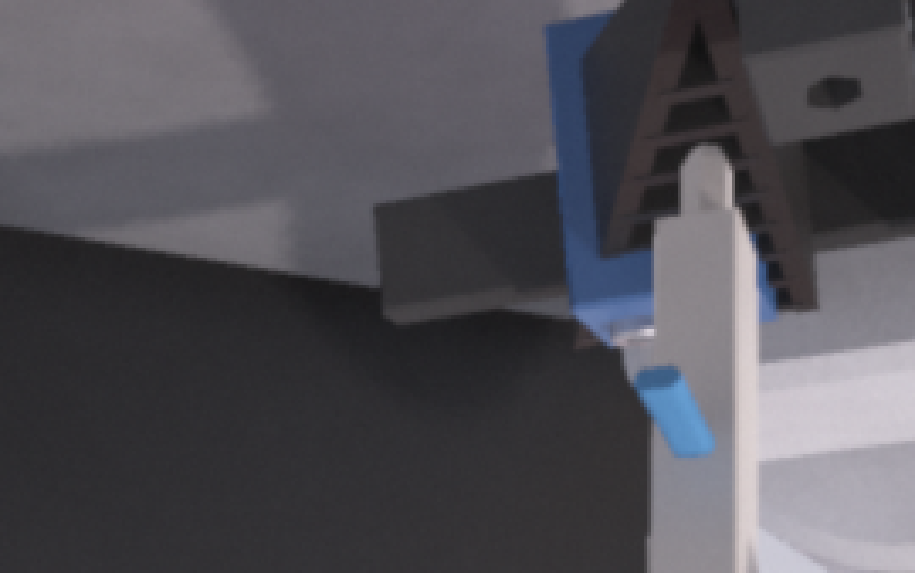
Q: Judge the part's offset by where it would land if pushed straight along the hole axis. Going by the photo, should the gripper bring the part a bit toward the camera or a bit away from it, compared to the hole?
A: A bit toward the camera, 3.5 mm.
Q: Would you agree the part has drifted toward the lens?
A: No
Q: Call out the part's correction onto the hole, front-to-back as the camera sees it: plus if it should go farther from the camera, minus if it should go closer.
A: -3.5 mm
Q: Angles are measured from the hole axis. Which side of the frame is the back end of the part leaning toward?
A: Left
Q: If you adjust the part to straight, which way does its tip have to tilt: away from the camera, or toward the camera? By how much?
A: Toward the camera, 6 degrees
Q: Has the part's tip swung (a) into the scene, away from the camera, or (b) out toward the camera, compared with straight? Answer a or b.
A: a
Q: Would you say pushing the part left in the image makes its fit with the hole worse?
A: Yes
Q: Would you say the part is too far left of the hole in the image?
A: Yes
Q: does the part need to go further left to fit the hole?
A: no
